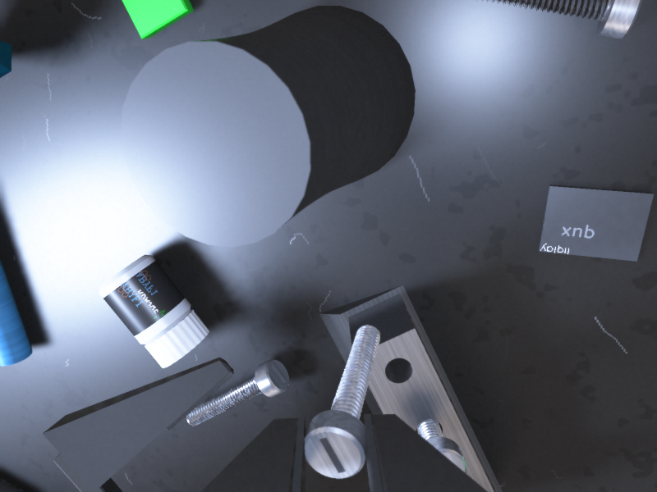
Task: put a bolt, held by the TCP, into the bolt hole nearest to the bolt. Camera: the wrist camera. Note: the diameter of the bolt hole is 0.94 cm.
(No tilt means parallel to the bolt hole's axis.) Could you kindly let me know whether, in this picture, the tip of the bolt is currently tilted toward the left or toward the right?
The tip is tilted toward the right.
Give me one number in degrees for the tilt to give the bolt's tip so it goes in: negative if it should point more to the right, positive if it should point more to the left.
+14.9°
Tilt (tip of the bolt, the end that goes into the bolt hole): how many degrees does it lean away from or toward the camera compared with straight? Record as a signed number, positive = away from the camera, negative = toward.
-3.9°
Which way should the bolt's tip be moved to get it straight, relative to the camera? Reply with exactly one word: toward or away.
away
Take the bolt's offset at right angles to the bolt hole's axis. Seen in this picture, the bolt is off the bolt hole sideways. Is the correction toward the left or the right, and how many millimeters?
Toward the right, 6.7 mm
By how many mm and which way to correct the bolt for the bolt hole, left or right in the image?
6.7 mm right
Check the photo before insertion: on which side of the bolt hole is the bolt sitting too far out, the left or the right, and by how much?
The left, 6.7 mm
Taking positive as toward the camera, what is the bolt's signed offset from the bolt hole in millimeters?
+15.9 mm
